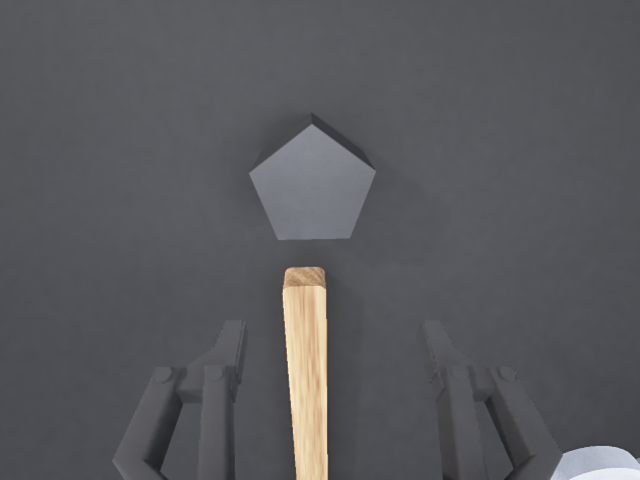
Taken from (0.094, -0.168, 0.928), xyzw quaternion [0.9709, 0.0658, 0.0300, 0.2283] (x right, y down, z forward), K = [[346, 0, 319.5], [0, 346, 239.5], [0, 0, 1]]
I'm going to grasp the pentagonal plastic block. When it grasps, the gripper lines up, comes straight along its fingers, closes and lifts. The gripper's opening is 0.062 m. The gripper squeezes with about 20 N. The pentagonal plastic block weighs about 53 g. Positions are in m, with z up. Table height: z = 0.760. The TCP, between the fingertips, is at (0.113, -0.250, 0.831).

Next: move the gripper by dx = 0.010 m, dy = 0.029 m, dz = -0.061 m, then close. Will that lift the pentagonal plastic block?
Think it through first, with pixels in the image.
Open fingertips: (291, 197) and (418, 199)
Their height above the table: 0.010 m
Way in: a finger hits the pentagonal plastic block at (287, 239).
Answer: No
